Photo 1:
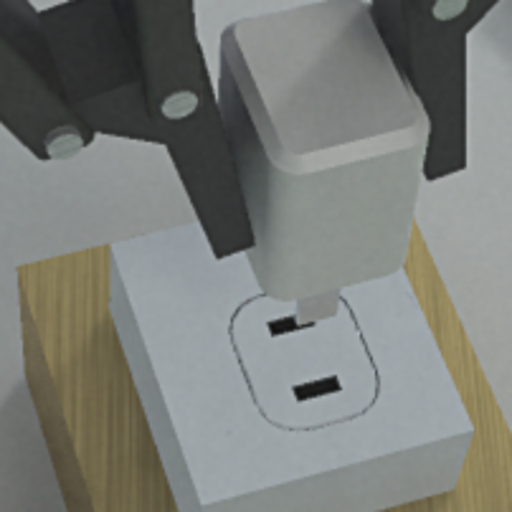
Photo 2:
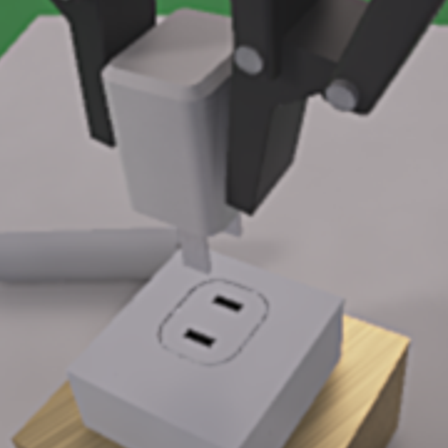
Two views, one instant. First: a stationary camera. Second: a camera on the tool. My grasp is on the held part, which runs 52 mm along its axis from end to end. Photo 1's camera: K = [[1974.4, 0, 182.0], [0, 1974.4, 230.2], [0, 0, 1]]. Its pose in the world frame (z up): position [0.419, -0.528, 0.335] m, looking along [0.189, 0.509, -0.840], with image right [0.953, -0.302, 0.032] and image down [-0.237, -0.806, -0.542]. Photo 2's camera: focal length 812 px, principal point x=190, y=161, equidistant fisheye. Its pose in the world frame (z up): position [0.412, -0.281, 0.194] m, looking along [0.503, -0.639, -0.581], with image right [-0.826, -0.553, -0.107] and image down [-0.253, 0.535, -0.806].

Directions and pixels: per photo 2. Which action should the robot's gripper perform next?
Shift the held part 2.0 mm left and 1.5 mm away from the camera. Then slide it straight in.
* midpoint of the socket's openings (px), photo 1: x=303, y=355
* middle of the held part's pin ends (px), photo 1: x=301, y=284
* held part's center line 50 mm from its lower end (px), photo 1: x=323, y=80
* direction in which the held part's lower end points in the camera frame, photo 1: [-0.01, 0.57, 0.82]
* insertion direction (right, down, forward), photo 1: [-0.03, 0.54, 0.84]
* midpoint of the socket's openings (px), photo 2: x=213, y=320
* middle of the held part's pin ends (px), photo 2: x=213, y=250
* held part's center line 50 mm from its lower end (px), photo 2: x=186, y=51
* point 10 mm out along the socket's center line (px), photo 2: x=210, y=291
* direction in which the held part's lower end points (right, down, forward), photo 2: [0.11, 0.78, 0.61]
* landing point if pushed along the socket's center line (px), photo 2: x=222, y=323
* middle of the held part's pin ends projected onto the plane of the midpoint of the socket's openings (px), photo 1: x=289, y=359
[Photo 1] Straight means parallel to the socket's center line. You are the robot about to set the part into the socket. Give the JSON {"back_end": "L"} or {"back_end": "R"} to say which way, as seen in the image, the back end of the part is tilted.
{"back_end": "L"}
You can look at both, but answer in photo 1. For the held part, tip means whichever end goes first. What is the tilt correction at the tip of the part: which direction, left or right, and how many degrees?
Left, 1.6°
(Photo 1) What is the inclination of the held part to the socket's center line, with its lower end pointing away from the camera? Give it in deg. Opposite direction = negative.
-1.3
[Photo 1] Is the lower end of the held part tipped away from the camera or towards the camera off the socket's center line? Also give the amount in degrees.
towards, 1.3°
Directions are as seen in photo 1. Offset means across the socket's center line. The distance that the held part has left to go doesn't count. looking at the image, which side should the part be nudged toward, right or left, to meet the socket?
right
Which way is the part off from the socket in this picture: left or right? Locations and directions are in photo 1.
left
